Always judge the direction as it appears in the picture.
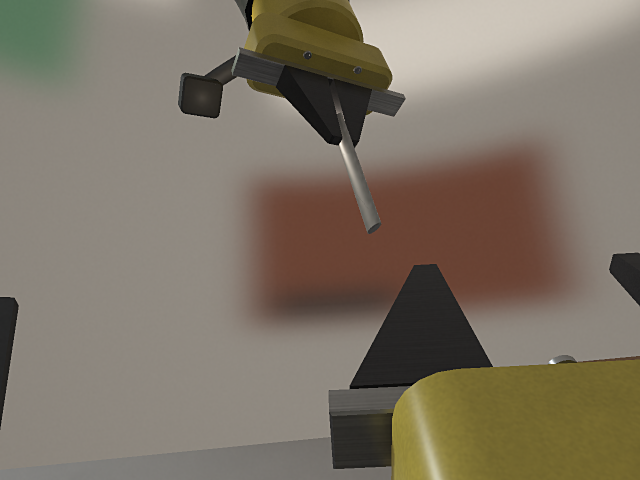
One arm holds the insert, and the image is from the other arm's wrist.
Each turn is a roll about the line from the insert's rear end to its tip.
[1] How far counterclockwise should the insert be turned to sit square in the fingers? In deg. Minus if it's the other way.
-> +13.0
